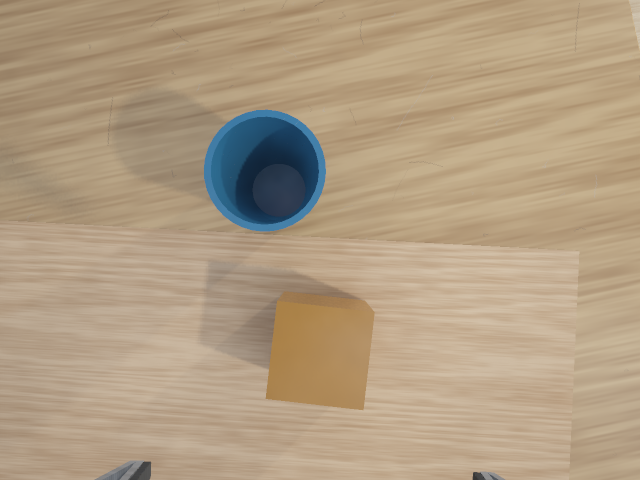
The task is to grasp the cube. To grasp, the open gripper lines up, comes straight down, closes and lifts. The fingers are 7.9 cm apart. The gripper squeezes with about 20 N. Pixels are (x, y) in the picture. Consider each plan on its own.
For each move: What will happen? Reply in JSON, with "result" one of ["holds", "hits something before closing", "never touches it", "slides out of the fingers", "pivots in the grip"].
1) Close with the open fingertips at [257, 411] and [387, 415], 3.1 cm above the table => {"result": "never touches it"}
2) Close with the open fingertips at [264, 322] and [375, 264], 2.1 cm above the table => {"result": "slides out of the fingers"}
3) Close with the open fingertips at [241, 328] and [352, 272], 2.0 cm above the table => {"result": "slides out of the fingers"}
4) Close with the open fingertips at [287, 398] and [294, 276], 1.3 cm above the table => {"result": "hits something before closing"}
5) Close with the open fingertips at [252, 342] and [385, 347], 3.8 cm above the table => {"result": "holds"}
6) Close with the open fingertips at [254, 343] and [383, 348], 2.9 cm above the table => {"result": "holds"}
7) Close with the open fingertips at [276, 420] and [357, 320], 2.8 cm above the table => {"result": "hits something before closing"}
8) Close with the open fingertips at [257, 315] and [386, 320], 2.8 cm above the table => {"result": "holds"}
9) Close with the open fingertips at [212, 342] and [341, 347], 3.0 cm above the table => {"result": "hits something before closing"}
